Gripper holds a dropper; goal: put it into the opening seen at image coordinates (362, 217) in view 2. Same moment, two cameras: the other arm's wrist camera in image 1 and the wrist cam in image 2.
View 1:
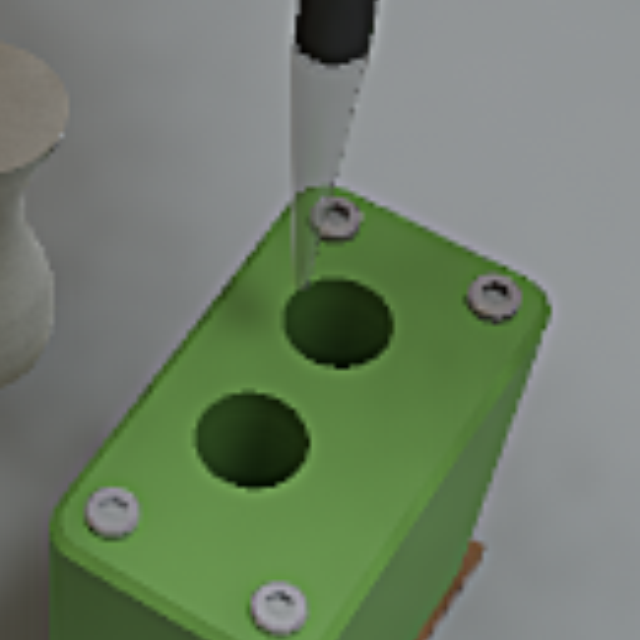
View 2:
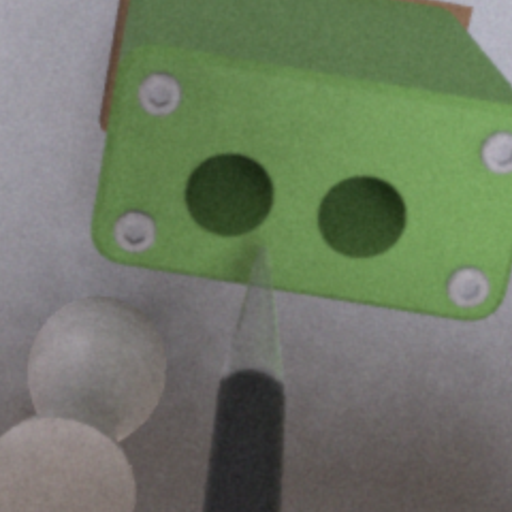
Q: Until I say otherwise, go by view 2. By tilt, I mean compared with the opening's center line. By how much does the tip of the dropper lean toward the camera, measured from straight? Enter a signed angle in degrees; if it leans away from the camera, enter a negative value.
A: 1.7°

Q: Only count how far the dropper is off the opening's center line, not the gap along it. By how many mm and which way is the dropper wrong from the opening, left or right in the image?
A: 12 mm left

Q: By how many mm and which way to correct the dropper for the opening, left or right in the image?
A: 12 mm right

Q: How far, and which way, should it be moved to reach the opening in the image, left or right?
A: 12 mm right

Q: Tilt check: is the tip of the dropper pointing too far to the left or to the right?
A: right

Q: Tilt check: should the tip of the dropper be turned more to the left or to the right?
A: left

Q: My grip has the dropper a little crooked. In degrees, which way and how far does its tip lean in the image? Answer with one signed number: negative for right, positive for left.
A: -5.9°
